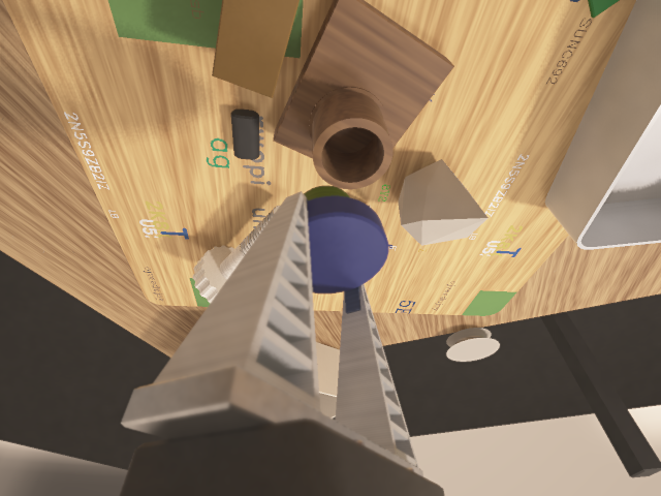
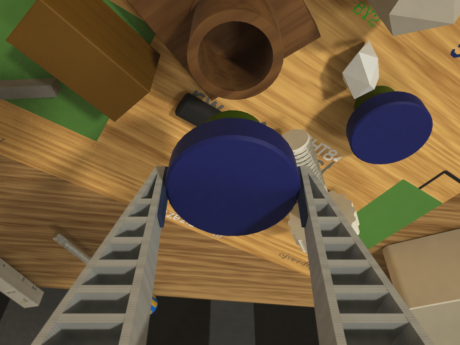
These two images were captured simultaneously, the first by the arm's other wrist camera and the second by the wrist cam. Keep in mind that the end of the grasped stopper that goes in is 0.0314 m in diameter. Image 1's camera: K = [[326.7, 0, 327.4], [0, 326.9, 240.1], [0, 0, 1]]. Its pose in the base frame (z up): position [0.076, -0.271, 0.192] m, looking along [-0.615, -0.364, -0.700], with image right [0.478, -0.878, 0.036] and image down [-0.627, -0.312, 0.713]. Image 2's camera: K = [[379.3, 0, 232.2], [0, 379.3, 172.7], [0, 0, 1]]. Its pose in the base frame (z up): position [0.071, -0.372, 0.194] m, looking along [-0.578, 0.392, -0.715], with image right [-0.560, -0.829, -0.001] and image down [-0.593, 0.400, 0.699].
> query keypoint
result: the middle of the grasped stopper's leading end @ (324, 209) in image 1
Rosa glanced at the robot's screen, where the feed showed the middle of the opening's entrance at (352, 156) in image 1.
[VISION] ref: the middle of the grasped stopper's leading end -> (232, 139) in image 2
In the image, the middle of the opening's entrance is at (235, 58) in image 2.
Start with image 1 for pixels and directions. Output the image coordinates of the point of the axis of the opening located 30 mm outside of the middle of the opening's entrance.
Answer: (358, 193)
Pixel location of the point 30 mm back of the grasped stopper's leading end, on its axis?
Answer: (332, 257)
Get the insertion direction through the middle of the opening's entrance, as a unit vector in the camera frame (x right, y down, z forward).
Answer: [-0.04, -0.71, 0.70]
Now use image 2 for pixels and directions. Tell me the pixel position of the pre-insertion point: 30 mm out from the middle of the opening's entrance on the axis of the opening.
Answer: (235, 98)
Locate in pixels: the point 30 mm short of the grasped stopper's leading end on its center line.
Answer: (232, 190)
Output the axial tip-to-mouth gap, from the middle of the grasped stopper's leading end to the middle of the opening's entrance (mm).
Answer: 32 mm
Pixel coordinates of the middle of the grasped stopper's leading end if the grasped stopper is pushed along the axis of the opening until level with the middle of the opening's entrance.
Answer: (232, 93)
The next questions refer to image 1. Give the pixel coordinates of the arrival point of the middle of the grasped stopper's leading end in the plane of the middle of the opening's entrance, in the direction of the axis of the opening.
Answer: (322, 169)
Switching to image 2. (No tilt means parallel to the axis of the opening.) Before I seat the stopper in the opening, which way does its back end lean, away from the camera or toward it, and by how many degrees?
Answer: Toward the camera, by 5 degrees.
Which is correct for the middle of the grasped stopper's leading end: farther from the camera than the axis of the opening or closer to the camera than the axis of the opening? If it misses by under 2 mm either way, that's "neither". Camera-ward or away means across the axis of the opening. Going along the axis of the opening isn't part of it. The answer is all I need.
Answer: Farther
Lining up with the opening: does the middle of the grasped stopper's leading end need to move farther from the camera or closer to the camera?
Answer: Closer
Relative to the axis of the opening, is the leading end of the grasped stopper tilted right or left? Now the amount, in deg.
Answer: 0 degrees
